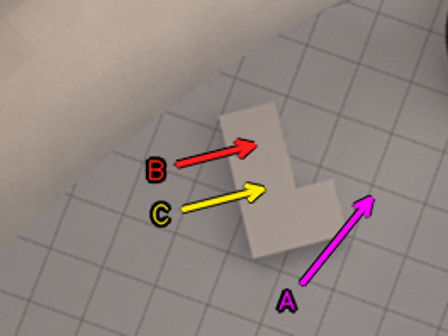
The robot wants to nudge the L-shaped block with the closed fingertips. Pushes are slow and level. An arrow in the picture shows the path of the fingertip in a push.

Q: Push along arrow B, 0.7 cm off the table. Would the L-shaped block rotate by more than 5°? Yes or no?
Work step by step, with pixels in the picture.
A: The push goes from (177, 164) to (252, 145).
In the picture, it goes mostly right.
The center of mass is at (276, 187).
The push's line passes above the center of mass.
Pushing right, above the center of mass, turns it clockwise.
Answer: Yes
